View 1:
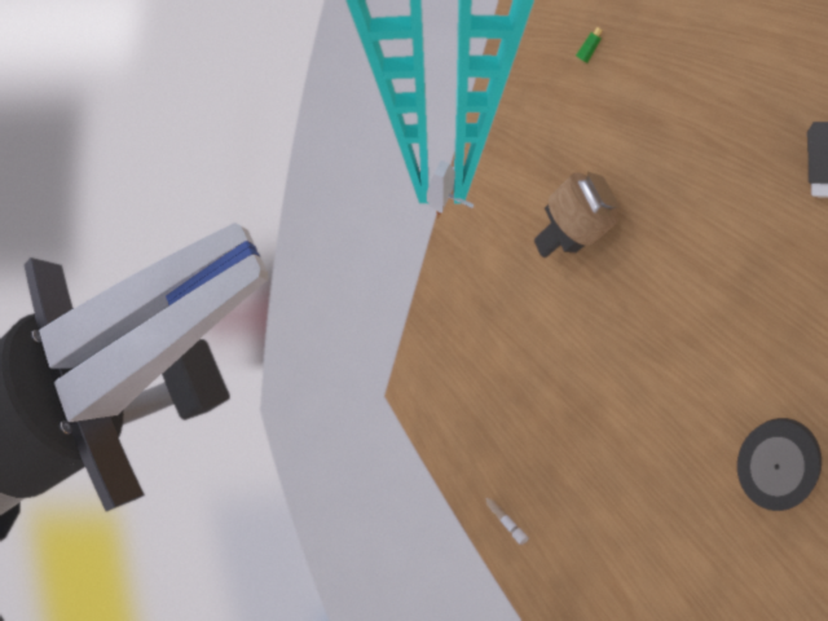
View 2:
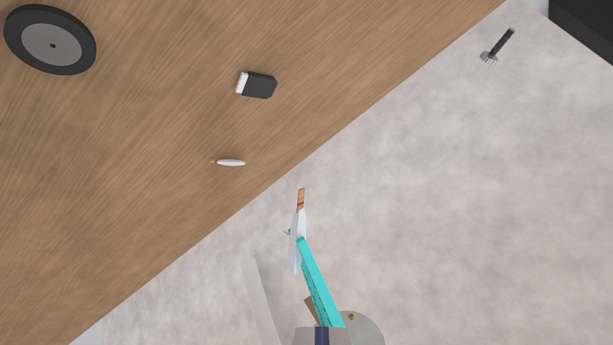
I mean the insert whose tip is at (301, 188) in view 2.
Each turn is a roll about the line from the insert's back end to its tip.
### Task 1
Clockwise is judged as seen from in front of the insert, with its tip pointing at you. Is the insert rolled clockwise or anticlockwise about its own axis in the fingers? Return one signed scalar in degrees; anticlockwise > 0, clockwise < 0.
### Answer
26

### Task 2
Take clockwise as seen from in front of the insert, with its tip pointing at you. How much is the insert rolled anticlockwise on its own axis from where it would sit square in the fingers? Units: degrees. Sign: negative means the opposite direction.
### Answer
26

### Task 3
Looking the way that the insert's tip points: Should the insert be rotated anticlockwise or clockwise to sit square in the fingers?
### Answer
anticlockwise
